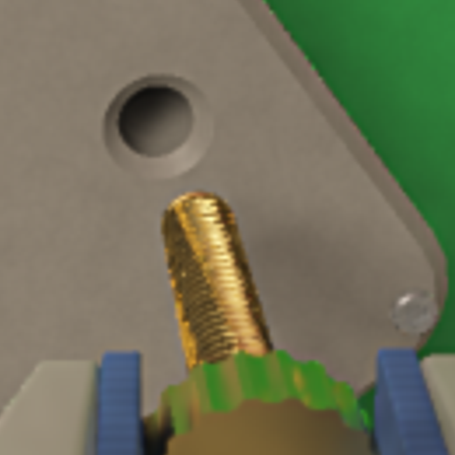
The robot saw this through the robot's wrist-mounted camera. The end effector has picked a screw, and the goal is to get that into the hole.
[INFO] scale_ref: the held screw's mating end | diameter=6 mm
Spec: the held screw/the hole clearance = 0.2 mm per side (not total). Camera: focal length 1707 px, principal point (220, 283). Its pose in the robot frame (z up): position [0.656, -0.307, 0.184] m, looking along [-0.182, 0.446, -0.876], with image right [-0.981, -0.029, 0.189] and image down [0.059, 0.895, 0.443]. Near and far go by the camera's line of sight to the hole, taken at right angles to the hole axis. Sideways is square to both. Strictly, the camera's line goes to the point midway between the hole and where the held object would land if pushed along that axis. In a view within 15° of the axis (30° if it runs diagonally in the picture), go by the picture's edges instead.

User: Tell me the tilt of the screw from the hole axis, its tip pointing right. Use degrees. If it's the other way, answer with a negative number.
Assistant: 4
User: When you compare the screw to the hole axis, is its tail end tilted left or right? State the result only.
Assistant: Left
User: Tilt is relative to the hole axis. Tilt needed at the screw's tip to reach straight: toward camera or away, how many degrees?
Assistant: Toward, 2°
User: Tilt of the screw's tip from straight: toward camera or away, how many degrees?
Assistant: Away, 2°
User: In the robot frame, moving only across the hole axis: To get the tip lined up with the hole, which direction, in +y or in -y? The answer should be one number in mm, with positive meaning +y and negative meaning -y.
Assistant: -3.5
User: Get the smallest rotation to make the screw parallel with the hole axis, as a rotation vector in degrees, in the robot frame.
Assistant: [0, -5, 0]
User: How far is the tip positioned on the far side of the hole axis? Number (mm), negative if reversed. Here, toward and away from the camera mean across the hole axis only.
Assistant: 3.8
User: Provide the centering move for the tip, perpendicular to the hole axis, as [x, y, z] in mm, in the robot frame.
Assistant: [1.3, -3.5, 0.0]
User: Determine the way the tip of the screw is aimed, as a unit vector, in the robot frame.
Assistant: [-0.08, 0.00, -1.00]
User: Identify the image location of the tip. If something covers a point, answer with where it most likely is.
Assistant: (198, 224)
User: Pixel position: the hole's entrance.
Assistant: (158, 127)
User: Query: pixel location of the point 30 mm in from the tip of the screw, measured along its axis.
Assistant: (246, 425)
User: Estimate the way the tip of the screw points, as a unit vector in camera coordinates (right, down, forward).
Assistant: [-0.11, -0.44, 0.89]
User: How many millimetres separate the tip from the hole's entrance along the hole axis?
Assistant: 11.6 mm
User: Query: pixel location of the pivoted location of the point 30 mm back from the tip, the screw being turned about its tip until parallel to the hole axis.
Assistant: (284, 424)
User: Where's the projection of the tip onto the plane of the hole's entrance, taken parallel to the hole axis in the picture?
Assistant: (173, 166)
